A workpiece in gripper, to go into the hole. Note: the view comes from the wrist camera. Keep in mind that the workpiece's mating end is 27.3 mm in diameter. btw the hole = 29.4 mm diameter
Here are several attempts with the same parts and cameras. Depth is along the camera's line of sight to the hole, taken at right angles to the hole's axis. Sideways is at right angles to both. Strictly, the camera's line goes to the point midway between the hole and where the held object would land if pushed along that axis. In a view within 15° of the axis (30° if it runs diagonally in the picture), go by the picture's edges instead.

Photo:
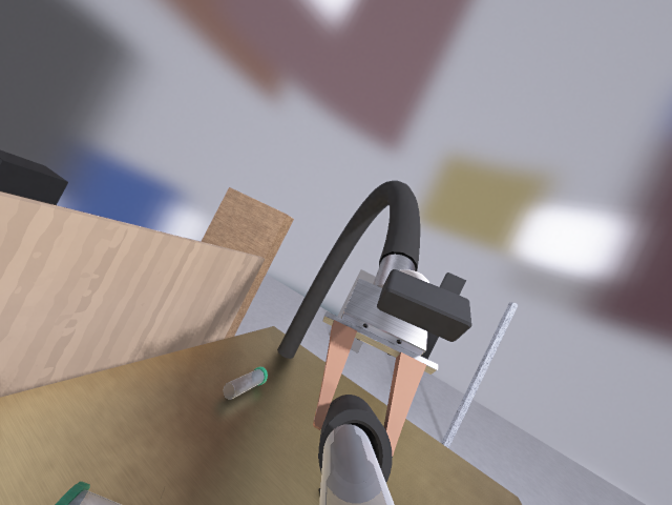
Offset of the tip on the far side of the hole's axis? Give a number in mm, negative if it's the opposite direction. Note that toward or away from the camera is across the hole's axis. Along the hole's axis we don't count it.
-5.8
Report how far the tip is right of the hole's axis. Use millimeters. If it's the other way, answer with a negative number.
-4.3
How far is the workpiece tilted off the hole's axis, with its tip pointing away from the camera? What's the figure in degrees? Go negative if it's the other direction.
-2
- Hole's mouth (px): (355, 453)
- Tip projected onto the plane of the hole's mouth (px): (346, 443)
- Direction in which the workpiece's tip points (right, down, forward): [-0.02, 0.37, 0.93]

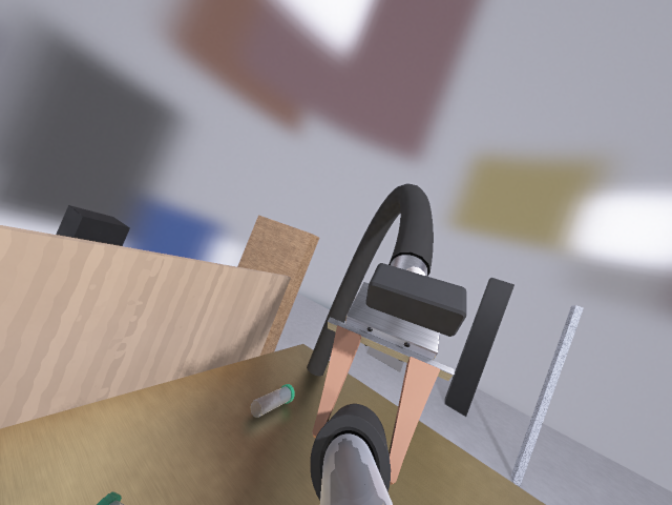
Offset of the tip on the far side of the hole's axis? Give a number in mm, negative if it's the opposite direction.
-0.3
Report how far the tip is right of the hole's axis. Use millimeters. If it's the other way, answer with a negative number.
-0.5
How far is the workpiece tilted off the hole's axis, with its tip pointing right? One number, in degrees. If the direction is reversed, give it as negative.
-10
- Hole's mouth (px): (349, 464)
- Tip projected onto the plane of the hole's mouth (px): (348, 463)
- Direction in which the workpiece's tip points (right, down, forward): [-0.02, 0.43, 0.90]

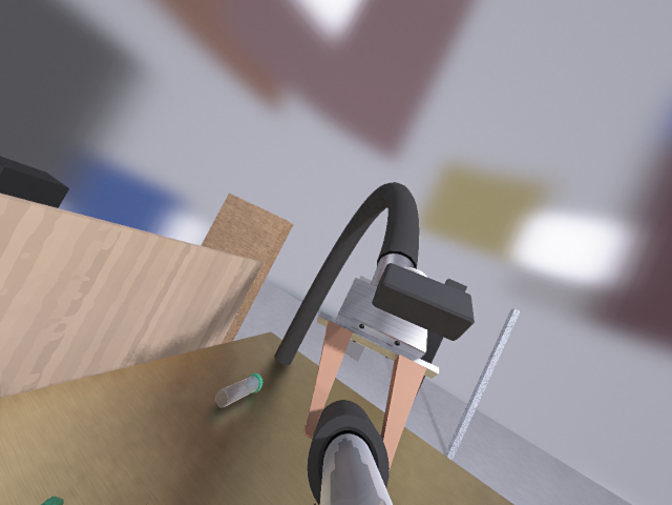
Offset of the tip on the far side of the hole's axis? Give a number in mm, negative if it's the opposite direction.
0.0
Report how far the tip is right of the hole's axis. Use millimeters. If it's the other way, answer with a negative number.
0.0
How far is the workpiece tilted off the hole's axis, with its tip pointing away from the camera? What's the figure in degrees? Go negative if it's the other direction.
0
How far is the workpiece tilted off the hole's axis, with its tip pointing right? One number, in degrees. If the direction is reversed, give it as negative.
0
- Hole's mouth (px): (348, 464)
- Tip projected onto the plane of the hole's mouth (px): (348, 464)
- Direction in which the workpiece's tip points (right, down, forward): [-0.02, 0.43, 0.90]

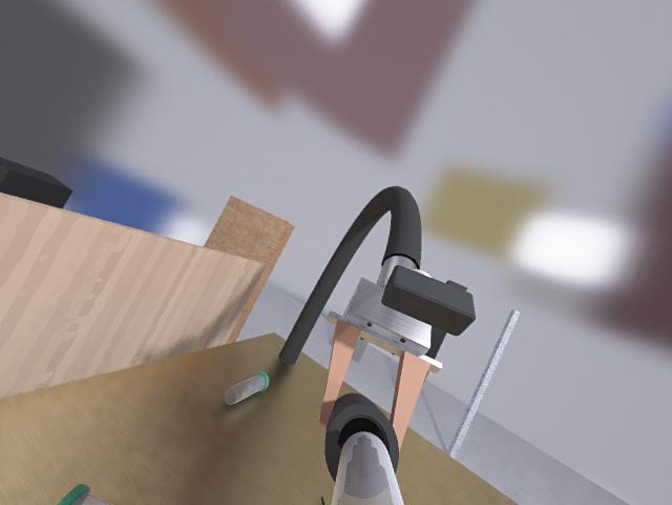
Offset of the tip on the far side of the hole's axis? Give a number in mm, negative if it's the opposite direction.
2.6
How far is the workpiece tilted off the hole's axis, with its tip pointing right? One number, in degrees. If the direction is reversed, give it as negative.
6
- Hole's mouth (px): (361, 447)
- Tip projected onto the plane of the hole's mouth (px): (362, 453)
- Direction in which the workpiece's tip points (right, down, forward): [0.09, 0.41, 0.91]

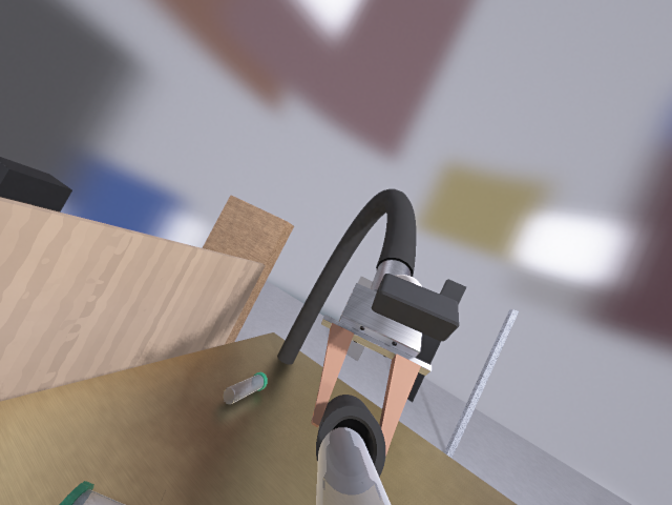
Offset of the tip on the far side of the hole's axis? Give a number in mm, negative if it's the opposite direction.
-3.3
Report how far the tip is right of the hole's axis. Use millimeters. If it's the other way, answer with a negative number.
-5.6
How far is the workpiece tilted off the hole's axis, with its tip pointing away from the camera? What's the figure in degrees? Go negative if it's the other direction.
-3
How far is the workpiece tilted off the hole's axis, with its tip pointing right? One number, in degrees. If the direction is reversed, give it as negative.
-2
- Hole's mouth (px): (350, 447)
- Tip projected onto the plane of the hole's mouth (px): (341, 443)
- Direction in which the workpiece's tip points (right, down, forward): [-0.05, 0.38, 0.92]

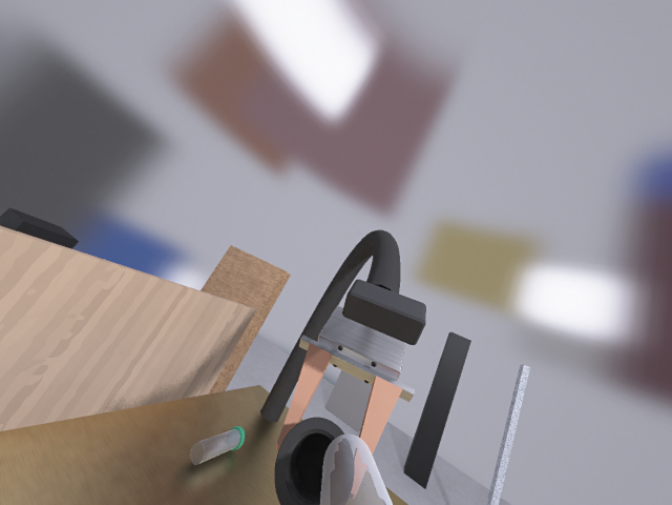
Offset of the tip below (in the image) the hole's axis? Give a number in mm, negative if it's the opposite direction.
-1.2
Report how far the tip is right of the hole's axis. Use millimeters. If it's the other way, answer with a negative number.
18.6
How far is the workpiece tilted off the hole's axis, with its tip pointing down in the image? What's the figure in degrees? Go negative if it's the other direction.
-13
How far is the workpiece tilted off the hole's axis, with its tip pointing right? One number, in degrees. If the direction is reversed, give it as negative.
0
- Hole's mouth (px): (314, 466)
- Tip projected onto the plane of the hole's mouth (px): (347, 463)
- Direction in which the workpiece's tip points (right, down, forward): [-0.02, 0.43, 0.90]

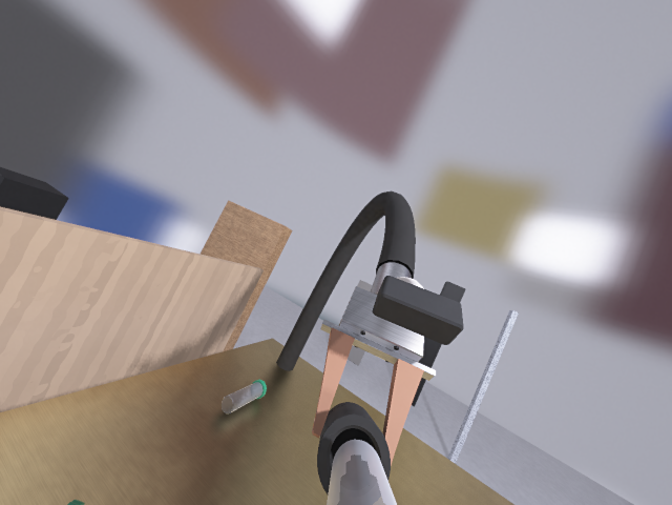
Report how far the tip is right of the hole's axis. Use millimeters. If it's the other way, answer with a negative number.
0.2
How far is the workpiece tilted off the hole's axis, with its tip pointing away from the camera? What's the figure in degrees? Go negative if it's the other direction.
2
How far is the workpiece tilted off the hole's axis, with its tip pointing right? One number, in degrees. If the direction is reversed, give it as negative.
3
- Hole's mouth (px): (353, 459)
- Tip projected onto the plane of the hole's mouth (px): (354, 459)
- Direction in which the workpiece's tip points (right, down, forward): [0.04, 0.46, 0.89]

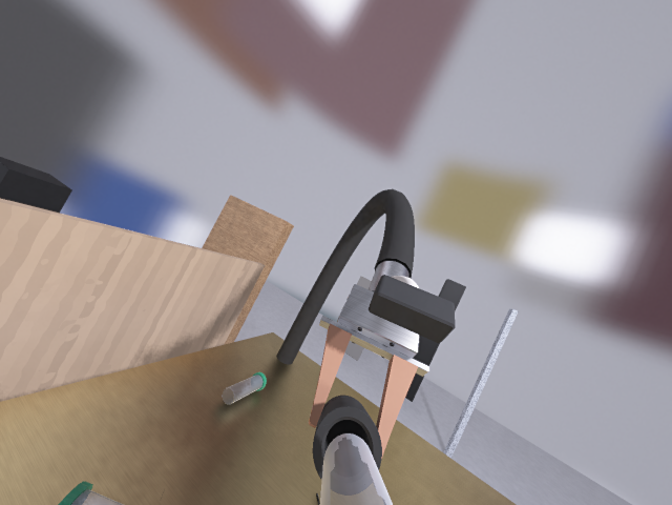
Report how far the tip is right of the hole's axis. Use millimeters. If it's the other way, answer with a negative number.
-1.0
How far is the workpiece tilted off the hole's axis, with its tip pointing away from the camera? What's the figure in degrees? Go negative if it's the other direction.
0
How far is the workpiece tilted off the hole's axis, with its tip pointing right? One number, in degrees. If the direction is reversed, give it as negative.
0
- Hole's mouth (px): (347, 448)
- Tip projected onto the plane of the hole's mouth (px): (345, 448)
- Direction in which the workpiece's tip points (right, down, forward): [-0.02, 0.42, 0.91]
